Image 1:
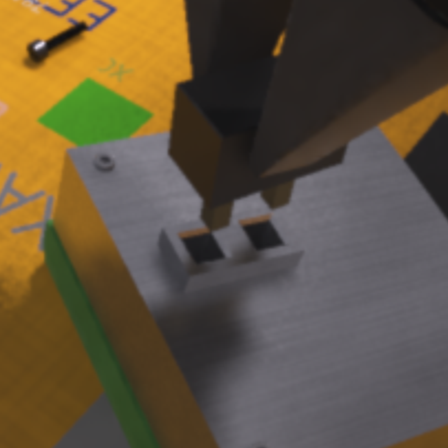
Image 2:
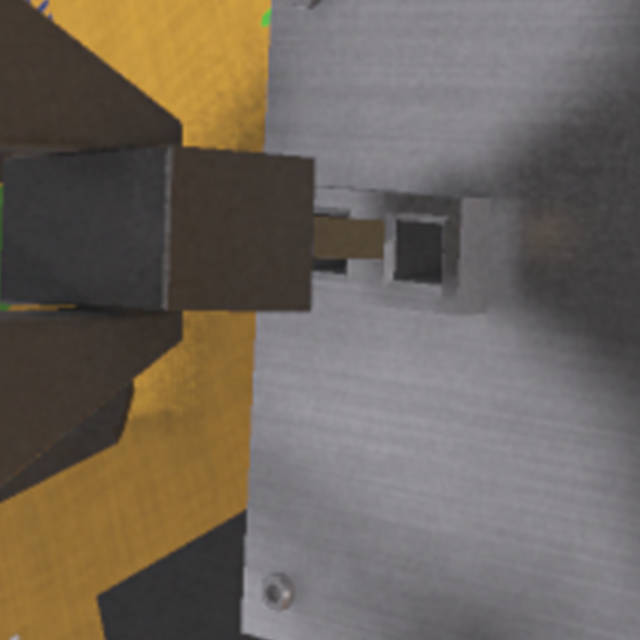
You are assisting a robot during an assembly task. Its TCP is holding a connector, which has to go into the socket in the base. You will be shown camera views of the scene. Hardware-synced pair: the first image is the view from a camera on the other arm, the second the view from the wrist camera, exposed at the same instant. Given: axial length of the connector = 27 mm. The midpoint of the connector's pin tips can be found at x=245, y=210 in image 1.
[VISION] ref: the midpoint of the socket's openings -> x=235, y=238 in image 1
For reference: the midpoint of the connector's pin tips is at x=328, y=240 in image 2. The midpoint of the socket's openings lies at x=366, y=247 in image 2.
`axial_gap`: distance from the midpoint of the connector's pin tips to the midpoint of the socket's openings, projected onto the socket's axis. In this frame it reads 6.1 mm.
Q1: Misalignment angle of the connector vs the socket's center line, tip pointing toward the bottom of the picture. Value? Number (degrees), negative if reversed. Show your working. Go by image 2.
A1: Tip at x=328, y=240
20 mm back along its center line: x=152, y=232
If it were straight, that would be at x=170, y=242
The difference has a component of 10.9 px toward the top of the picture
At about 11.67 px/mm, that's 10.9 / 11.67 = 0.9 mm
Its tail end leans asin(0.9 / 20) = 3° that way, so its tip points toward the bottom of the picture
So: 3

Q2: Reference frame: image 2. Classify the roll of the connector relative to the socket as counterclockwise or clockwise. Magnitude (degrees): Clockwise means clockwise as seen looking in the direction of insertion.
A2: 4° counterclockwise

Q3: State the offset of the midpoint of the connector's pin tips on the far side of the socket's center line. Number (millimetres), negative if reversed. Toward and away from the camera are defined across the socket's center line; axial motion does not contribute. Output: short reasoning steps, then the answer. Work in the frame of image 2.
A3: Image 2: tip at x=328, y=240, socket at x=366, y=247
Image 1: tip at x=245, y=210, socket at x=235, y=238
Let g be the gap along the axis, d the offset away from image 2's camera, and s the offset downward in image 2
s ≈ -0.8 mm
In image 2 it looks 3.5 mm out along the axis: 0.65 g + 0.76 d = 3.5
In image 1 it looks 4.9 mm out along the axis: 0.7 g - 0.54 d - 0.47 s = 4.9
Solving: g = 6.0 mm, d = -0.6 mm
So: -0.6

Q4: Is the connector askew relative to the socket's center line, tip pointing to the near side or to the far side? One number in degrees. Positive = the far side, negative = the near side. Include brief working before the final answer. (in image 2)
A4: If it were straight, the connector would be seen about 42° from end-on
It's seen about 49° from end-on
Its tail end leans 49 - 42 = 7° to the far side, so its tip points to the near side
So: -7
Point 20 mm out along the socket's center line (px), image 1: x=268, y=156
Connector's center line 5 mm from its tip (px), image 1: x=249, y=190
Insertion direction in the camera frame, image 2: [0.61, 0.00, 0.79]
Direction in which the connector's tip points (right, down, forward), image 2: [0.70, 0.05, 0.71]
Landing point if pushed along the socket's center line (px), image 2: x=370, y=239
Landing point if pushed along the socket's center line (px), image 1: x=235, y=234

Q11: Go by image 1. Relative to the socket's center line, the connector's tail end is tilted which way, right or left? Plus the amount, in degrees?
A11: 7° left

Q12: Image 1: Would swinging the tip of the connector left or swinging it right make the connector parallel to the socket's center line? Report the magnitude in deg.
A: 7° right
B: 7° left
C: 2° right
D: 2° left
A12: B
